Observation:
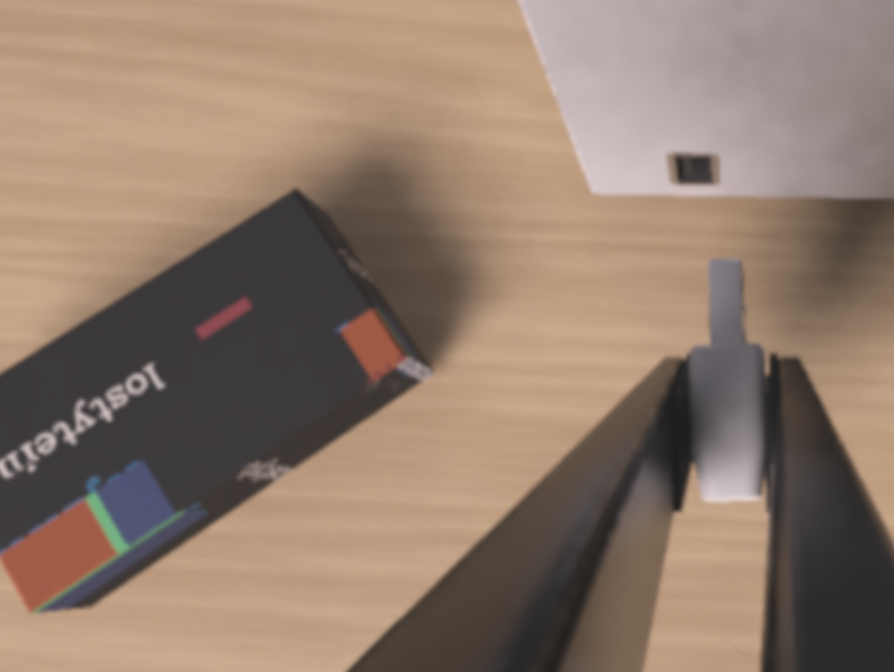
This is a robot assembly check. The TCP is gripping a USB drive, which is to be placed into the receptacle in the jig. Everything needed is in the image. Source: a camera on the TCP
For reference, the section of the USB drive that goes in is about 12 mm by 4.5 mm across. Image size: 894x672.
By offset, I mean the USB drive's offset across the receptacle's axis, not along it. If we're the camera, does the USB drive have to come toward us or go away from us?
toward us
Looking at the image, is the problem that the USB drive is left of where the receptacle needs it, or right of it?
It's right of it.
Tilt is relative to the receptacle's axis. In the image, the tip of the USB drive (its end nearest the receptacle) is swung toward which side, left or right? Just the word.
left
